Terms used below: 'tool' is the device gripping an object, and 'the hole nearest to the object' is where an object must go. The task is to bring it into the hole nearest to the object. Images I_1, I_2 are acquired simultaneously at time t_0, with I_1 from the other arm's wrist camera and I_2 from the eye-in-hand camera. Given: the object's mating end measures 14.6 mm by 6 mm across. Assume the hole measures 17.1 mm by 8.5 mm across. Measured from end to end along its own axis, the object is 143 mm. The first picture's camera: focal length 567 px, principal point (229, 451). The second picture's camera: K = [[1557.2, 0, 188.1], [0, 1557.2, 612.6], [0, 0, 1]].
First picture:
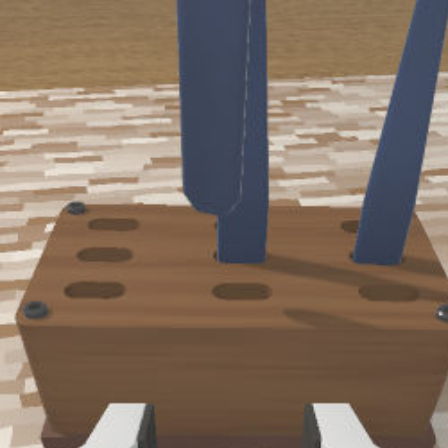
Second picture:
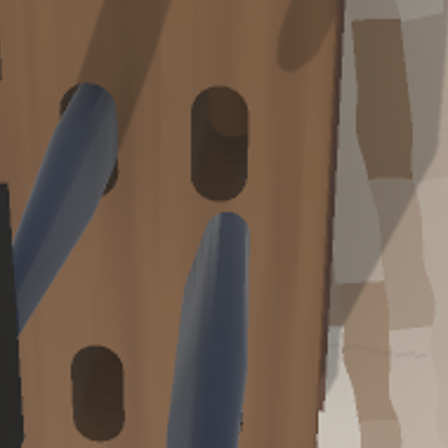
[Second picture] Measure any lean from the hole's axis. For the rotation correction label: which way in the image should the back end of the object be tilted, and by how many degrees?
Left, 2°
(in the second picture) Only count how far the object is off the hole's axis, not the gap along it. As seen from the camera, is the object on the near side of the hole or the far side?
far
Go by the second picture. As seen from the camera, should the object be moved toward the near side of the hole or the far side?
near
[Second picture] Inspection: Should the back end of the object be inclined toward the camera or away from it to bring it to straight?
The back end should be inclined 2° away from the camera.
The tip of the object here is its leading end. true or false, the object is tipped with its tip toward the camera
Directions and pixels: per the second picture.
false
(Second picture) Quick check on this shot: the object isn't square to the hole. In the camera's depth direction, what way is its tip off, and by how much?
Away from the camera, 2°
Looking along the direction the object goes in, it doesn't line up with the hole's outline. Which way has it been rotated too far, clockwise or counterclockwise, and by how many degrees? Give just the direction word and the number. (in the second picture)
clockwise 19
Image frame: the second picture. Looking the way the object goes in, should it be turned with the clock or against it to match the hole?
Against it
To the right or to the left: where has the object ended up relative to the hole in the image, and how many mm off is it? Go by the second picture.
To the right, 2.9 mm
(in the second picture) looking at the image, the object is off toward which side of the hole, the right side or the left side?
the right side
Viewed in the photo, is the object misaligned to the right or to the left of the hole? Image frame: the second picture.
Right
